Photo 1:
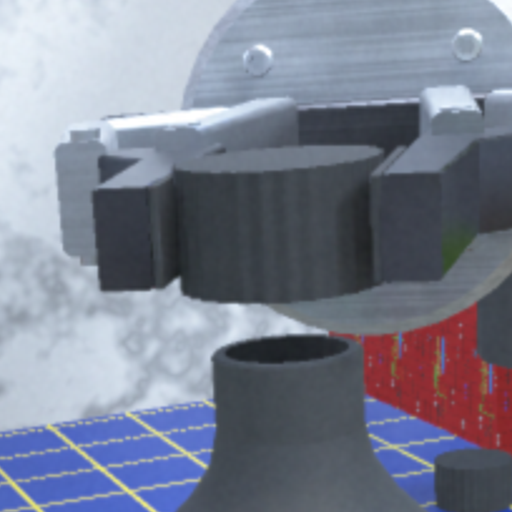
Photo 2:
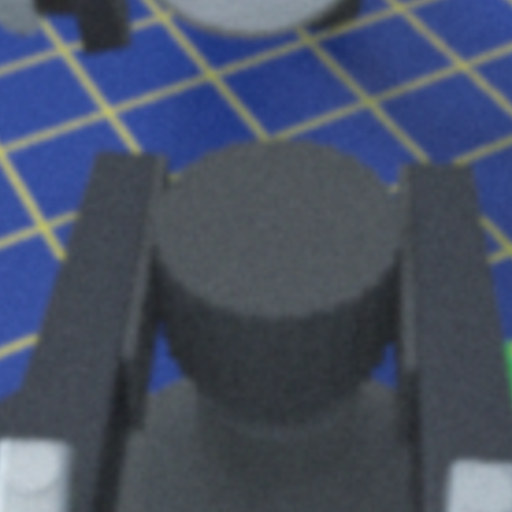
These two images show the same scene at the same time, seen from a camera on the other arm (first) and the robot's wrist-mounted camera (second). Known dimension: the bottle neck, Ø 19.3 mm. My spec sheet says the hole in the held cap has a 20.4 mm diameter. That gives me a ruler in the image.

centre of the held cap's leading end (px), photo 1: (282, 284)
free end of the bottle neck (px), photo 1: (286, 349)
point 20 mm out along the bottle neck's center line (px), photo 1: (279, 190)
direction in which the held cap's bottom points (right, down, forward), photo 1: [0.08, 0.94, 0.32]
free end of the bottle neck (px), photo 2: (277, 366)
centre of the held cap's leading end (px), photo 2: (277, 318)
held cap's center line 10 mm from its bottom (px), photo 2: (277, 257)
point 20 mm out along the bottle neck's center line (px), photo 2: (277, 247)
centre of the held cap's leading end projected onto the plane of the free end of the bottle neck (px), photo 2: (277, 365)
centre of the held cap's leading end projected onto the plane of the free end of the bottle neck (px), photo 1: (286, 349)
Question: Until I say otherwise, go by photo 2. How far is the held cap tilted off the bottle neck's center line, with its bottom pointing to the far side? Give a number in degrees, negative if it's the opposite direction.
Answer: 0
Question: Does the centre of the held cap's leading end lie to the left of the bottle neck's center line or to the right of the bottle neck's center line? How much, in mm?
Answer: 0.0 mm
